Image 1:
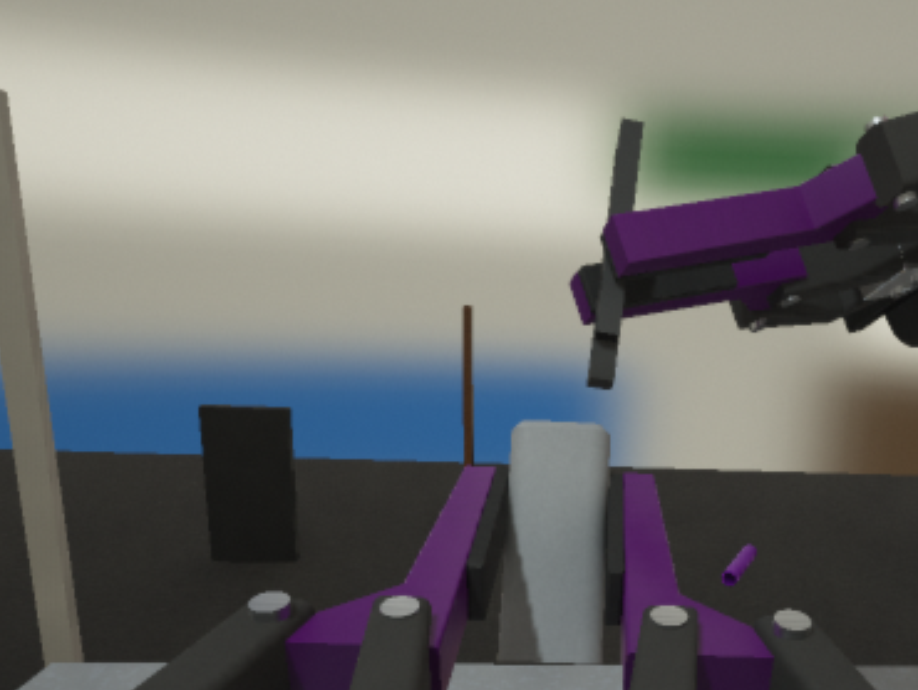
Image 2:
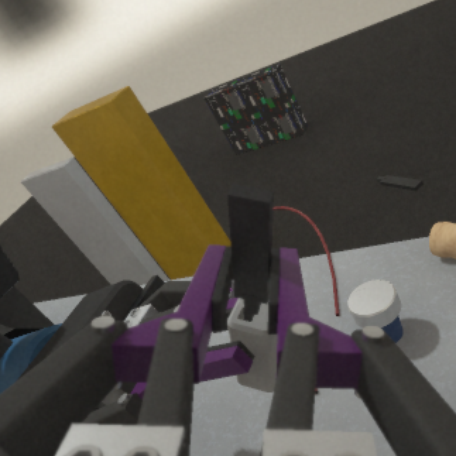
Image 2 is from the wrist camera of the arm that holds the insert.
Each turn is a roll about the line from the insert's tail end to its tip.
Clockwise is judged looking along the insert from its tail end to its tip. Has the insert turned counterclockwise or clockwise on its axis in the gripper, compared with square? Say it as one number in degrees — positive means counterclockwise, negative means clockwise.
-12.0

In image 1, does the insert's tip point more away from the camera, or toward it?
toward

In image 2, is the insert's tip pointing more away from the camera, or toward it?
away
